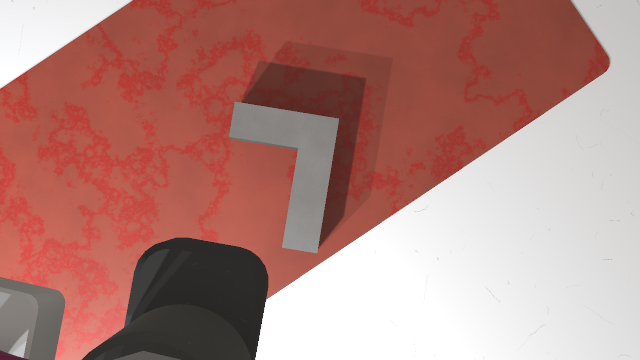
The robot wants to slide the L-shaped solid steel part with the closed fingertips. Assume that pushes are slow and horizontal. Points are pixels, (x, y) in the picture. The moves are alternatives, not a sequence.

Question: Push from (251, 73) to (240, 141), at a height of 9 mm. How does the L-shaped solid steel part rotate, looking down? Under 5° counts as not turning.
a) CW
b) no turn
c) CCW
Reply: c

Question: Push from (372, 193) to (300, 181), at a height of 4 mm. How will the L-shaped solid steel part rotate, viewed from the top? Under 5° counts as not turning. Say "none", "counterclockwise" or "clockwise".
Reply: clockwise

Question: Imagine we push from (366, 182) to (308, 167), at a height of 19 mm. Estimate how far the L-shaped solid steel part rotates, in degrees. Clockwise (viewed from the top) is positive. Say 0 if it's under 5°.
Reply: 0
